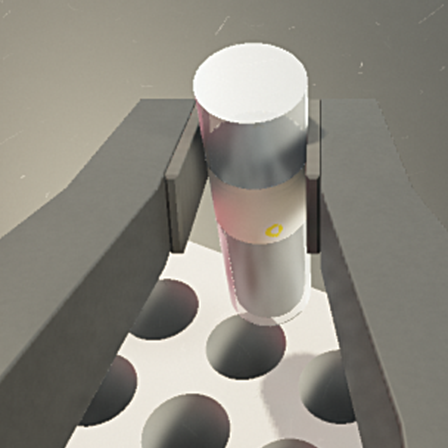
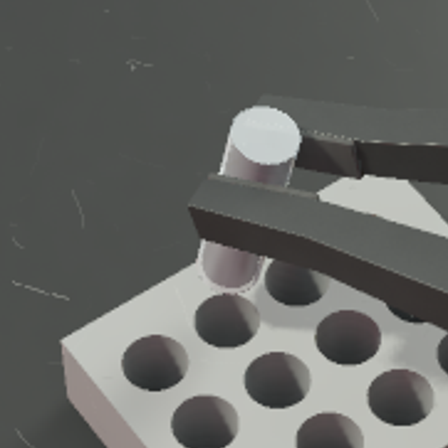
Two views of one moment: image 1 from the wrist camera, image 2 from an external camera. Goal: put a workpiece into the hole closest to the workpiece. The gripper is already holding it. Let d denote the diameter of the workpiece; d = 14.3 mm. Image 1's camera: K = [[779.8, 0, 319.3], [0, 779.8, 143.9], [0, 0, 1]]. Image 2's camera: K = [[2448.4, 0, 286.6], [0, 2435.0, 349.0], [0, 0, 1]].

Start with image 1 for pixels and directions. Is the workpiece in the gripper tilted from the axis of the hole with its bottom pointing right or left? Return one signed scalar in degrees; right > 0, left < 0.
0

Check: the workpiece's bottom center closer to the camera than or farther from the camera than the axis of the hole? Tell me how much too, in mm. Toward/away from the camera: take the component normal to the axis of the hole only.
1.4 mm farther

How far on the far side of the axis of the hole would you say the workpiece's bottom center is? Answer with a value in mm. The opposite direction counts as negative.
1.4

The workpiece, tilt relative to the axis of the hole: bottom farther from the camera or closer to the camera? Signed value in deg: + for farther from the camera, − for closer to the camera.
9

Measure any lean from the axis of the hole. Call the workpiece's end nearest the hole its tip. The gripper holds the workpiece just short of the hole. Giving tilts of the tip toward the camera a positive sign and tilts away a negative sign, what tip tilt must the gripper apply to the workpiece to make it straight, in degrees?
+9°

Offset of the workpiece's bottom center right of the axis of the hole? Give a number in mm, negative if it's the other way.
5.6
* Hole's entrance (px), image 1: (246, 345)
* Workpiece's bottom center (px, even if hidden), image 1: (270, 291)
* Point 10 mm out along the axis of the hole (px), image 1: (240, 310)
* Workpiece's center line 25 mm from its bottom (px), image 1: (262, 207)
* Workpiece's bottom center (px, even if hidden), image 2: (228, 269)
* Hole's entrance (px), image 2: (226, 320)
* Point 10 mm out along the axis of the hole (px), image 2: (226, 295)
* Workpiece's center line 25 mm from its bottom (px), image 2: (245, 207)
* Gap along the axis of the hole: 12.1 mm
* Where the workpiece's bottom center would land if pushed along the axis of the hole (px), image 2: (228, 299)
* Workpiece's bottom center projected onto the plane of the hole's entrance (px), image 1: (275, 333)

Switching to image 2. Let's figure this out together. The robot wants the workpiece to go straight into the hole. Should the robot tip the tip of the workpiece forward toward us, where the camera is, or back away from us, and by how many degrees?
Forward toward us, 3 degrees.

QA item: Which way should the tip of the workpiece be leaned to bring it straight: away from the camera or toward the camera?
The tip should be leaned 3° toward the camera.

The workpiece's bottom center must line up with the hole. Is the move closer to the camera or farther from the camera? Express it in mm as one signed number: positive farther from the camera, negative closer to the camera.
-5.7
